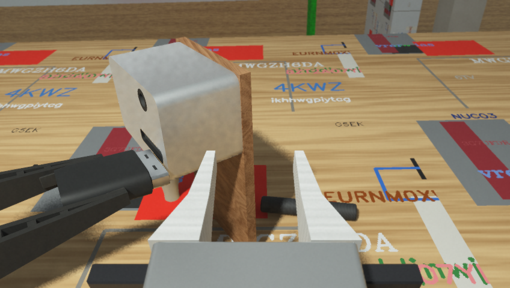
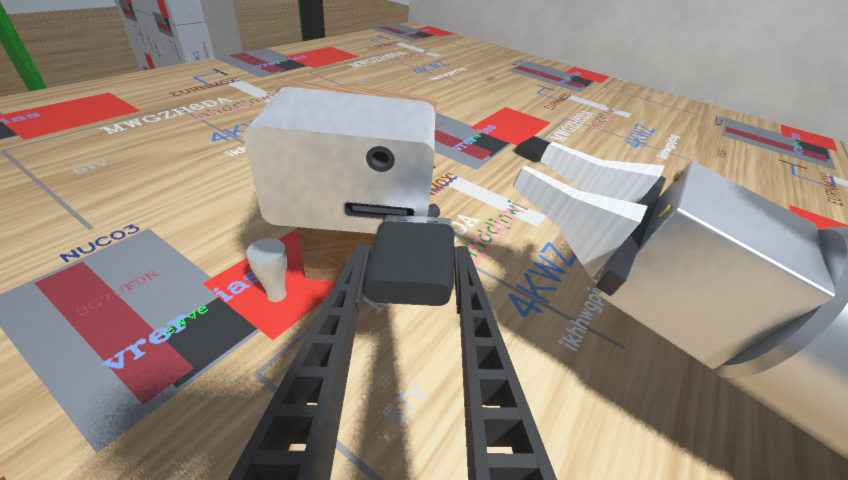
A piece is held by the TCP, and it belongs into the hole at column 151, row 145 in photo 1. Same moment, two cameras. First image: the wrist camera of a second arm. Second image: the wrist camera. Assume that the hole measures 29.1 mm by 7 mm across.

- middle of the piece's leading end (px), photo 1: (159, 165)
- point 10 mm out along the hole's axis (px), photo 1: (131, 152)
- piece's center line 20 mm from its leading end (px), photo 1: (114, 177)
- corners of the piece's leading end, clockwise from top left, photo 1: (149, 148), (168, 172), (170, 185), (151, 159)
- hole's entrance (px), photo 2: (379, 211)
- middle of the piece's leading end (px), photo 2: (417, 222)
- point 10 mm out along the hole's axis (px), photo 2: (376, 226)
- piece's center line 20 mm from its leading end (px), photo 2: (413, 251)
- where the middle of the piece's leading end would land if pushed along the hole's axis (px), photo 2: (418, 218)
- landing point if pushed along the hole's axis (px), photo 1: (164, 163)
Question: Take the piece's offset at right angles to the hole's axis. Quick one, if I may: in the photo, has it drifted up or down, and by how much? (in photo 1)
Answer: Down, 10.3 mm
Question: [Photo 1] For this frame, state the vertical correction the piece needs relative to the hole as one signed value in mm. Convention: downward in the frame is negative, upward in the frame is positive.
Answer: +10.3 mm
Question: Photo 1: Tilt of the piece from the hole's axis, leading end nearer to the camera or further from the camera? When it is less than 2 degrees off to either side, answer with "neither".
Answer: neither
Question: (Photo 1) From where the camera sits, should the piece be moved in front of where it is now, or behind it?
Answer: behind
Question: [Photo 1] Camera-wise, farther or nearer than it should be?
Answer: Nearer
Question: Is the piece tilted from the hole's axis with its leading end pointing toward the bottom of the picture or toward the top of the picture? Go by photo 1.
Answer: down
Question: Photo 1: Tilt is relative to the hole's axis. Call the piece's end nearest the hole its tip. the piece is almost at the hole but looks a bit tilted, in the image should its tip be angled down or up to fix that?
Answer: its tip should be angled up.
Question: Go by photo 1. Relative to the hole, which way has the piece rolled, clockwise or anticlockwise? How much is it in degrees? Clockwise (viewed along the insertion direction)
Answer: anticlockwise, 5 degrees
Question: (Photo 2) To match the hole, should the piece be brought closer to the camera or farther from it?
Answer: Closer
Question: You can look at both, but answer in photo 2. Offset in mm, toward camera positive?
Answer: -0.8 mm
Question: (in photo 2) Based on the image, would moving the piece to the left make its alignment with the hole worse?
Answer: No
